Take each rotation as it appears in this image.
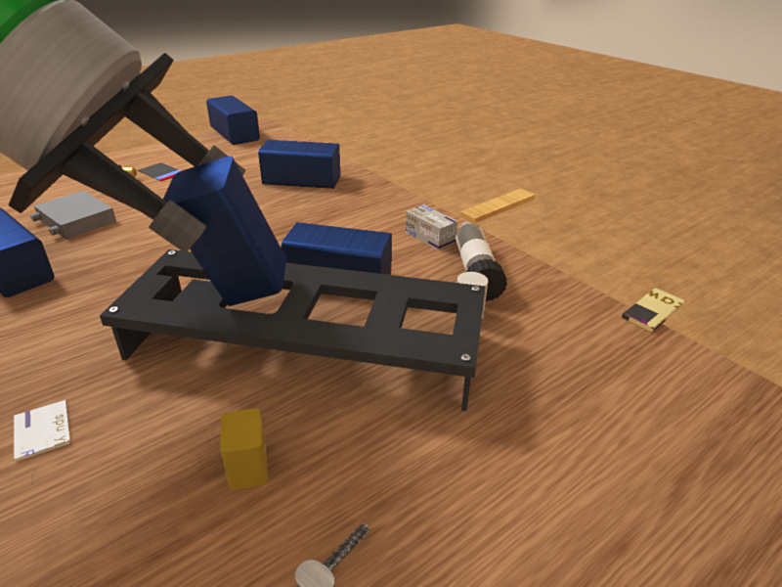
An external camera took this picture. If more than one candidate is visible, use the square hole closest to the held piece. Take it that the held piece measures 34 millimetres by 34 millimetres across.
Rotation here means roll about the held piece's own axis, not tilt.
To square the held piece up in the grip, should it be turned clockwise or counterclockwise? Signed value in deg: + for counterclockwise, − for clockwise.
-16
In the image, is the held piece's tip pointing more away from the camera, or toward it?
away
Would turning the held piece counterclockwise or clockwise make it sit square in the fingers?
clockwise
